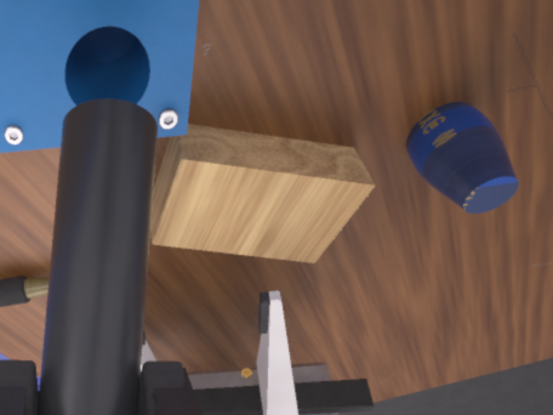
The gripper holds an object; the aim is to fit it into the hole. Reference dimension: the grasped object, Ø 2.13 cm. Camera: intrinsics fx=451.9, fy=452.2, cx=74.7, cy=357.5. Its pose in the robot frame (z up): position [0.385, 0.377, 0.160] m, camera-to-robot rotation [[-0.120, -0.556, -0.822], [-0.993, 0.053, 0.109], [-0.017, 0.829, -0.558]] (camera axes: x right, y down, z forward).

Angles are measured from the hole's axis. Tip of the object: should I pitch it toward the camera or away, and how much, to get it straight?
Away, 29.1°
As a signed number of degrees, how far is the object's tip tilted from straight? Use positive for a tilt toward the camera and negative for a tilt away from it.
+29.1°
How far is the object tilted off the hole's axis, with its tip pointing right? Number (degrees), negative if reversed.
6.9
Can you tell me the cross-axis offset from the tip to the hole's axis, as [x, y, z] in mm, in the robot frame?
[0.0, 0.0, 0.0]
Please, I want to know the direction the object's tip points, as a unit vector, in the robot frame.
[0.48, -0.13, -0.87]
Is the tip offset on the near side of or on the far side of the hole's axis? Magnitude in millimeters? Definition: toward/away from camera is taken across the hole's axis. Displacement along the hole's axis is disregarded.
0.0 mm
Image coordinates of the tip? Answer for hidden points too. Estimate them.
(109, 129)
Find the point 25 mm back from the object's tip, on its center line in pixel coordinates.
(101, 238)
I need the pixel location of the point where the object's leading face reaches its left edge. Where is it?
(62, 128)
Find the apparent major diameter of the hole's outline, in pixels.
93 px
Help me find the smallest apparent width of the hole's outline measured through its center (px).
84 px
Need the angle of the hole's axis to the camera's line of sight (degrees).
24.2°
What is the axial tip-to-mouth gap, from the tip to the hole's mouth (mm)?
25.0 mm
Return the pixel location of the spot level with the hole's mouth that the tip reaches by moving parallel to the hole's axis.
(107, 76)
